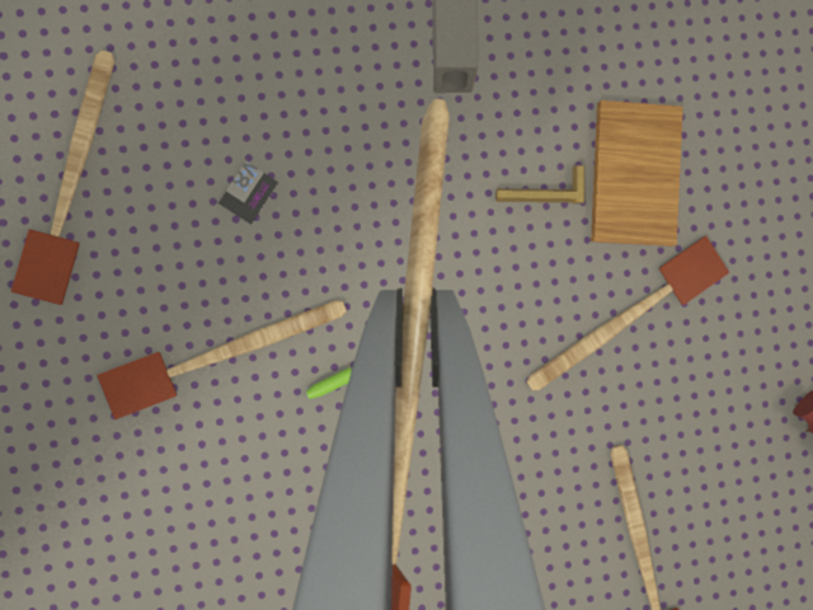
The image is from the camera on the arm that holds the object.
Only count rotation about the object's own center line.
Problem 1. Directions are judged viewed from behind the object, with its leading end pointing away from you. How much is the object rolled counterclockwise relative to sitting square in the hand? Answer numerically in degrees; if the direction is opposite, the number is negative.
-16.5
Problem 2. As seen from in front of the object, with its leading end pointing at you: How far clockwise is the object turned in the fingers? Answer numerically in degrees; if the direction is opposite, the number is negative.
-16.5
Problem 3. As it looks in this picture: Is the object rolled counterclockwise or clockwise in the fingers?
clockwise
